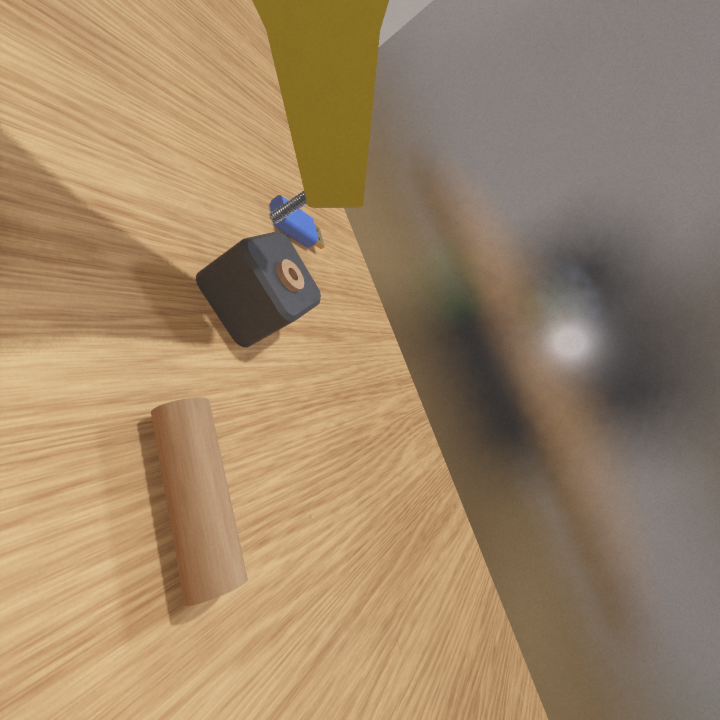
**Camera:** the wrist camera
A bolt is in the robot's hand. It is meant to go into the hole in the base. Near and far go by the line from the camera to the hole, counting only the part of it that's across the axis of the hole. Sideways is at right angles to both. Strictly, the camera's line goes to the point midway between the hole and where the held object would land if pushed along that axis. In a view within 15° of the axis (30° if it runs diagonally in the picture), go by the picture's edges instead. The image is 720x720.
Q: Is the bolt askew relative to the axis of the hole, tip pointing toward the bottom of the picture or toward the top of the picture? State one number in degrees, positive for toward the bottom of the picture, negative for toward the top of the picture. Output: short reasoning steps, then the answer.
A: Tip at [272, 218]
10 mm back along its center line: [295, 203]
If it were straight, that would be at [295, 202]
The difference has a component of 1.6 px toward the bottom of the picture
At about 3.33 px/mm, that's 1.6 / 3.33 = 0.5 mm
Its back end leans asin(0.5 / 10) = 3° that way, so its tip points toward the top of the picture
Answer: -3
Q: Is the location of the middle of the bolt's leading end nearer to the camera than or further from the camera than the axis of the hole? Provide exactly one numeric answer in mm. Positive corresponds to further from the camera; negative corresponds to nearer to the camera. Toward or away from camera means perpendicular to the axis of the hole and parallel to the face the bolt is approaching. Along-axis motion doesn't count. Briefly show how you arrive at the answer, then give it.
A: Tip at [272, 218], hole at [293, 274]
Gap along the axis ≈ 8.8 mm
Pushed straight in, it lands at [254, 232]
Its miss has a component of 7.8 px nearer to the camera
Scale that way ≈ 1.35 px/mm
Offset = 7.8 / 1.35 = 5.8 mm
Answer: -5.8
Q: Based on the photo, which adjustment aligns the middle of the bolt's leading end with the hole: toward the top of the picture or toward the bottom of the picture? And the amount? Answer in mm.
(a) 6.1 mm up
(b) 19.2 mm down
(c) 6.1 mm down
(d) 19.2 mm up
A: b
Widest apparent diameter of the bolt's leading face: 12 px
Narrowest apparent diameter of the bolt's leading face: 6 px
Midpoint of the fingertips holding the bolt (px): [336, 191]
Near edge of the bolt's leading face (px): [270, 219]
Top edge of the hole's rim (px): [289, 268]
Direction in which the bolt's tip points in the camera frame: [-0.83, 0.31, 0.47]
